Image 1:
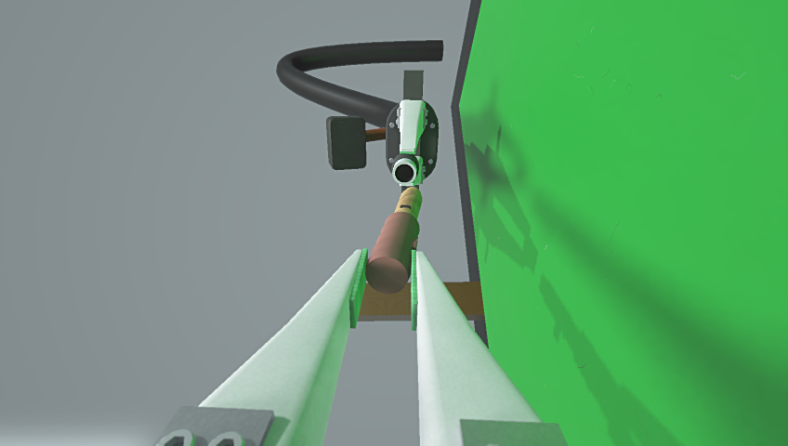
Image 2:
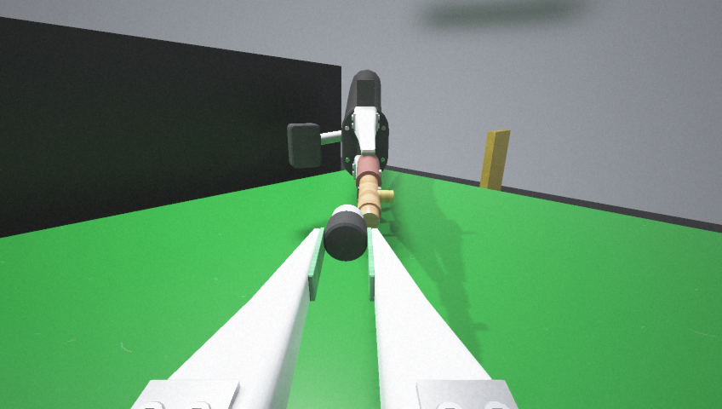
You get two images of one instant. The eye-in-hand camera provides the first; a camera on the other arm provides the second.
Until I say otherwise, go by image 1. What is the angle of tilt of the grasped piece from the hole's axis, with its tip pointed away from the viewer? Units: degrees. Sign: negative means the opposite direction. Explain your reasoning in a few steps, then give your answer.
If it were straight, the grasped piece would be seen about 18° from end-on
It's seen about 20° from end-on
Its rear end leans 20 - 18 = 2° away from the viewer, so its tip points toward the viewer
Answer: -2
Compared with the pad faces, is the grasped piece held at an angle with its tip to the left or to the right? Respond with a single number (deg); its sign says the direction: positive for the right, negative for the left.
+6
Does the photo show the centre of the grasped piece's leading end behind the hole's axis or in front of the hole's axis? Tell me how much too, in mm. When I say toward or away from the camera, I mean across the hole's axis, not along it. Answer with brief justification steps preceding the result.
Image 1: tip at [412, 194], hole at [404, 173]
Image 2: tip at [369, 221], hole at [347, 219]
Let g be the gap along the axis, d the offset away from image 1's camera, and s the offset to the right in image 1
s ≈ 7.3 mm
In image 1 it looks 12.1 mm out along the axis: 0.25 g + 0.97 d - 0.06 s = 12.1
In image 2 it looks -0.1 mm out along the axis: 0.43 g + 0.18 d - 0.89 s = -0.1
Solving: g = 10.6 mm, d = 10.2 mm
Answer: behind, 10.2 mm
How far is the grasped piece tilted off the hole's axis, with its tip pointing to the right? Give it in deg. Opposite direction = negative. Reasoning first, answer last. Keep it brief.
Tip at [412, 194]
50 mm back along its center line: [402, 226]
If it were straight, that would be at [410, 225]
The difference has a component of 7.5 px to the left
At about 2.01 px/mm, that's 7.5 / 2.01 = 3.7 mm
Its rear end leans asin(3.7 / 50) = 4° that way, so its tip points to the right
Answer: +4
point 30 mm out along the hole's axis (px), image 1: [401, 186]
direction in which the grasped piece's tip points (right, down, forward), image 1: [0.16, -0.39, 0.91]
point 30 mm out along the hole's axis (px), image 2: [349, 197]
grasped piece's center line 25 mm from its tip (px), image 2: [368, 200]
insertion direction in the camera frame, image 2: [0.00, 0.38, -0.93]
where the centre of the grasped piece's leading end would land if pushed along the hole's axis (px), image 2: [369, 230]
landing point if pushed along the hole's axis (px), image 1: [413, 189]
